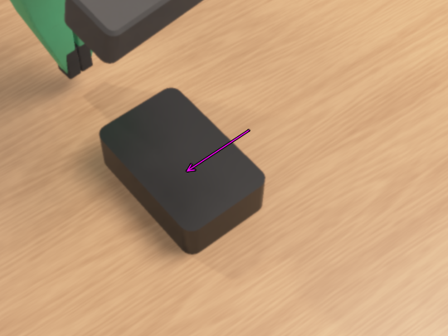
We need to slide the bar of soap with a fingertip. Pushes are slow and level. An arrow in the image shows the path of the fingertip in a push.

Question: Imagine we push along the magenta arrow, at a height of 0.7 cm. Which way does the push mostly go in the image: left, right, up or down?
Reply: left

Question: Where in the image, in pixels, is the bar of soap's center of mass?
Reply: (181, 168)

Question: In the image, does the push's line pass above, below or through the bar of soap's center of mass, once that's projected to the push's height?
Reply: Through it

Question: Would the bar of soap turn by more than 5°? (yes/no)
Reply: no
